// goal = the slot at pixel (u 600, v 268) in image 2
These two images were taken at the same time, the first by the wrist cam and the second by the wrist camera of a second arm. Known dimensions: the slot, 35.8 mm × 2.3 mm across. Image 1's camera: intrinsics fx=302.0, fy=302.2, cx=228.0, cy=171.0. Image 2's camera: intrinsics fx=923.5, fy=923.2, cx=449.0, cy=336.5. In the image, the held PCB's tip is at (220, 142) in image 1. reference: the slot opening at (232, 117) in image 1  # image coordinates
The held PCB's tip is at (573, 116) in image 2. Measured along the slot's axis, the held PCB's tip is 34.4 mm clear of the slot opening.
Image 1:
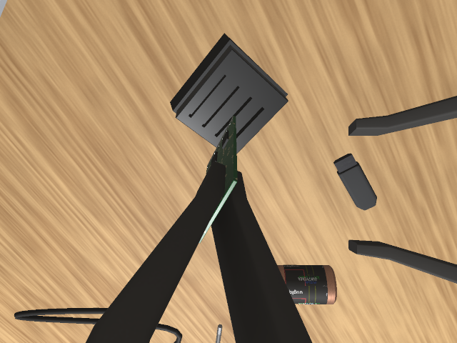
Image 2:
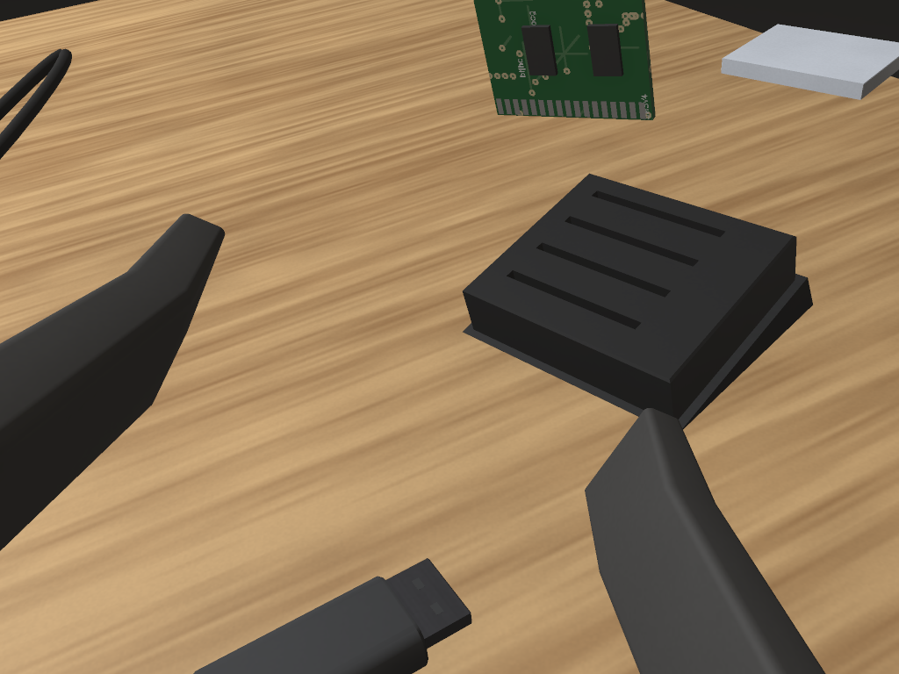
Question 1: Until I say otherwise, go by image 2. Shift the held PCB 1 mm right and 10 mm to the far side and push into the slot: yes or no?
No. That move goes the wrong way. Swing the held PCB's rear end 5° to the near side, pivoting on its leading end. Turn it 15° clockwise, as seen from its rear end. Shift the held PCB 1 mm right and 10 mm to the near side. Then guide it straight in.
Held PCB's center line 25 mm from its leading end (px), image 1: (219, 164)
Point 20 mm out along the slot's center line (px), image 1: (235, 129)
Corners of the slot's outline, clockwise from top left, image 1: (249, 96), (252, 98), (216, 137), (214, 135)
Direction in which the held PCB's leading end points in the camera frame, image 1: [0.01, -0.53, 0.85]
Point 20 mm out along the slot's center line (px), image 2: (589, 198)
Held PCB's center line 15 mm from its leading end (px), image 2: (562, 48)
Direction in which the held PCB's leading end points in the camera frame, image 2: [0.22, 0.75, 0.62]
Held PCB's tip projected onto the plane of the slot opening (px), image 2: (592, 242)
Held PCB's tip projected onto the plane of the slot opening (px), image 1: (218, 118)
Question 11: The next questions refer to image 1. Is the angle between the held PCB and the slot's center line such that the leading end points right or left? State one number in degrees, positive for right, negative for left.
5
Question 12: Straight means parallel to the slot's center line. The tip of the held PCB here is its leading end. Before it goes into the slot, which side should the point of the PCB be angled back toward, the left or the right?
It should be angled back toward the left.
